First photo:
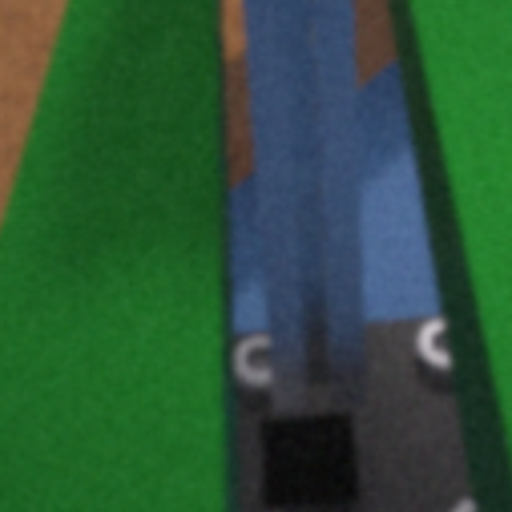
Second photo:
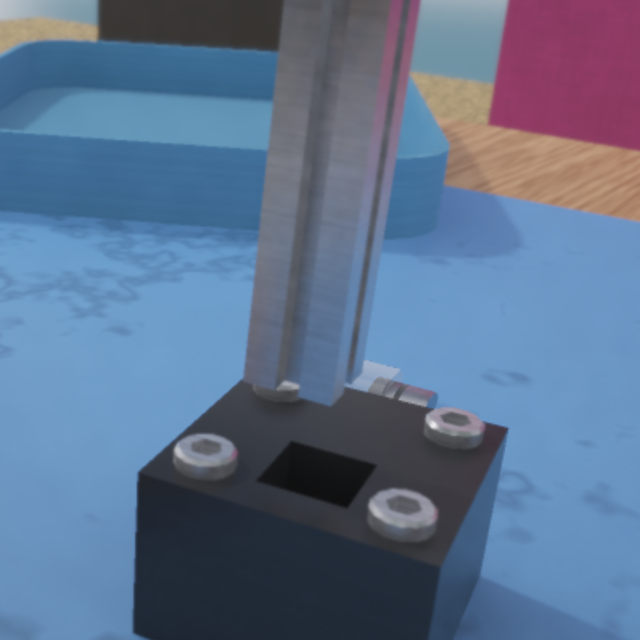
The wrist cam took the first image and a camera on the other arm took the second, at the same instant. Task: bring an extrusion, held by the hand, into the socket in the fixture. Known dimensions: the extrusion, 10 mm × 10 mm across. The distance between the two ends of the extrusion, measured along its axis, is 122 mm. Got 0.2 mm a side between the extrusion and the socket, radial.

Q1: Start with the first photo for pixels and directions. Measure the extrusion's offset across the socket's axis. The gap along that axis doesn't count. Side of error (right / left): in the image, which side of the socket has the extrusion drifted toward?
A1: Right

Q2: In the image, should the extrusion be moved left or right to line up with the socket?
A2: Left

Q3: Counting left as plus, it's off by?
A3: -2 mm

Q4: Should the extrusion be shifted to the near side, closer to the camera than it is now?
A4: Yes
